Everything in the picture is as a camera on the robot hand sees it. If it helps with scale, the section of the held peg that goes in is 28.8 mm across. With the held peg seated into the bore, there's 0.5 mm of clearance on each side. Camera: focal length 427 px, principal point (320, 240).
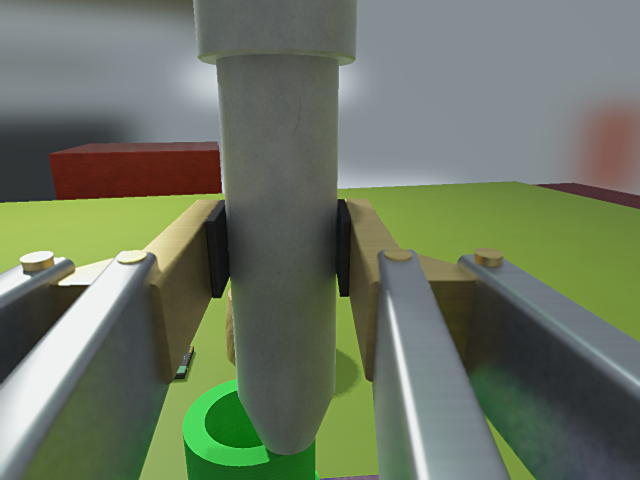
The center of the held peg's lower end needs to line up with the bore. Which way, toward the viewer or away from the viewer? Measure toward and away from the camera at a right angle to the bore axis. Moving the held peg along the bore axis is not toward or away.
away

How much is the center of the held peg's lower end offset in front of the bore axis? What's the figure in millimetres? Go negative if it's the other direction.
13.4

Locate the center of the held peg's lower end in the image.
(288, 434)

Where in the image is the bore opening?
(250, 414)

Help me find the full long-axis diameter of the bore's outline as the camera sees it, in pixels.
91 px

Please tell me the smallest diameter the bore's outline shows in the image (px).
59 px

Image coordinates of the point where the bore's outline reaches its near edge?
(249, 447)

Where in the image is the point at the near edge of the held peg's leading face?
(290, 454)

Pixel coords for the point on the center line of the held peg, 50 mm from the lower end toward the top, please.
(284, 283)

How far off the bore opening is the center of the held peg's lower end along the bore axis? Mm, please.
2.3 mm

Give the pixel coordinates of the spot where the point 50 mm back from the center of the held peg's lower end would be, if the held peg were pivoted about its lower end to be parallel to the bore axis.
(284, 283)

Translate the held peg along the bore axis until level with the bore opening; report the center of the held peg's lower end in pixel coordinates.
(288, 440)
